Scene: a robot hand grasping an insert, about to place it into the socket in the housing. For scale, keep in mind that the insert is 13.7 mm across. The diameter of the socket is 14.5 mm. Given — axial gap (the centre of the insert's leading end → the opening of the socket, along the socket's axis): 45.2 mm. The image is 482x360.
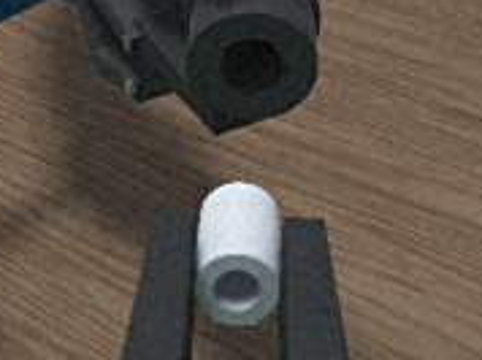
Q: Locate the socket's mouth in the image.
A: [251, 68]
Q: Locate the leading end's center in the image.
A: [239, 217]
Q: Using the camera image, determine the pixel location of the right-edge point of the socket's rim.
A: [284, 68]
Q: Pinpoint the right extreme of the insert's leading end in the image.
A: [279, 218]
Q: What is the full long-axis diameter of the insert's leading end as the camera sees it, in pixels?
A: 78 px
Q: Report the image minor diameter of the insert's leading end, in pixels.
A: 68 px
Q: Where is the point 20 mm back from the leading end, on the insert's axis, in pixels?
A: [237, 289]
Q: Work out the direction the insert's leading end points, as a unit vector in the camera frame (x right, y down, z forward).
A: [0.04, -0.31, 0.95]
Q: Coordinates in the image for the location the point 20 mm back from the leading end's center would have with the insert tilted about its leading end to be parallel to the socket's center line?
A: [237, 310]
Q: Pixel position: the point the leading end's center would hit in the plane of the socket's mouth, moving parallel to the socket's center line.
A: [243, 68]
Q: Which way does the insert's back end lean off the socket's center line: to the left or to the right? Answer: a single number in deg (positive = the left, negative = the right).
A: +0.2
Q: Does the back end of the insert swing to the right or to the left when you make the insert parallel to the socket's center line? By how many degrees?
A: Right, 0.2°
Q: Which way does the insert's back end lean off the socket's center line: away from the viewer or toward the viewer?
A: Toward
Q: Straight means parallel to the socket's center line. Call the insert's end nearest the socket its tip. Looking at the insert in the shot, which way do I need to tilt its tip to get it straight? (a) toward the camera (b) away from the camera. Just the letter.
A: a
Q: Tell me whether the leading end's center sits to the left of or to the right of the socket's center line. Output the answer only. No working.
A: Left
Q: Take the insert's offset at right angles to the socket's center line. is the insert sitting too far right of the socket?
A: no
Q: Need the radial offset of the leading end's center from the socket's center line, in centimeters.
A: 0.17 cm
